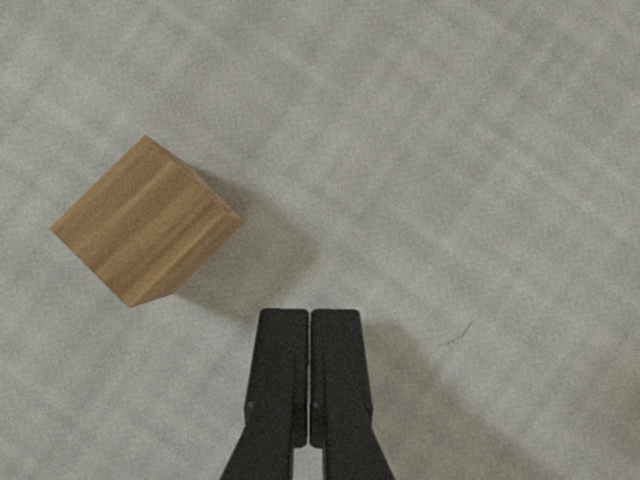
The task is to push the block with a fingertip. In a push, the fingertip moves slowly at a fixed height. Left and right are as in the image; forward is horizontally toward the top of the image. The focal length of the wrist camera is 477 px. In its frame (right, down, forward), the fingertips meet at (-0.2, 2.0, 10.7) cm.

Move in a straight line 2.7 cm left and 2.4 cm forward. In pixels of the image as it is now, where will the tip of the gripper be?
(189, 222)

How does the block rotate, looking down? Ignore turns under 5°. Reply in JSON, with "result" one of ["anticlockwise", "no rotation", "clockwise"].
{"result": "anticlockwise"}

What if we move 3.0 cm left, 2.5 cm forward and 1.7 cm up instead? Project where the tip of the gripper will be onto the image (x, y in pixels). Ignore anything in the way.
(150, 207)

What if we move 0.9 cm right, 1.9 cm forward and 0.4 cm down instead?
(347, 243)

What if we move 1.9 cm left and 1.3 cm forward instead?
(227, 269)

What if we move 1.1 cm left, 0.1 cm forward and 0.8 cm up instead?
(257, 331)

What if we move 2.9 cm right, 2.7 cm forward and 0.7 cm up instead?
(448, 204)

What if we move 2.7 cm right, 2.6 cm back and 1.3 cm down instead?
(415, 423)
